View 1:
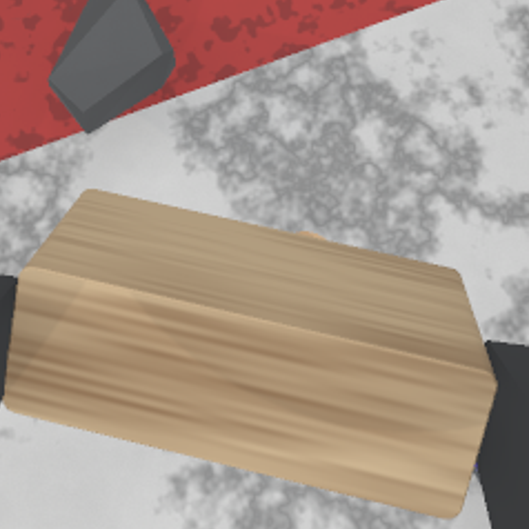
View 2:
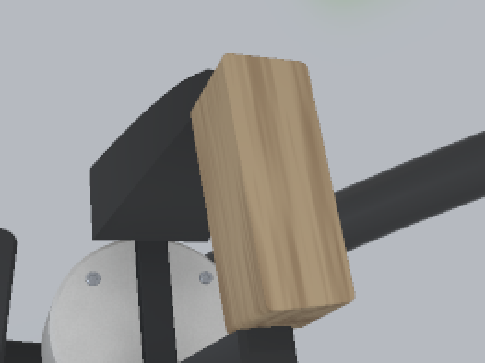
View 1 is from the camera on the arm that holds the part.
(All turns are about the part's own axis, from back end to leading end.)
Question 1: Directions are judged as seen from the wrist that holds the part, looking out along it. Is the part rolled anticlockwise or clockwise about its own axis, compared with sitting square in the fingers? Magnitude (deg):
clockwise, 4°
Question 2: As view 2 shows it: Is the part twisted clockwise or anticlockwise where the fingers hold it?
anticlockwise
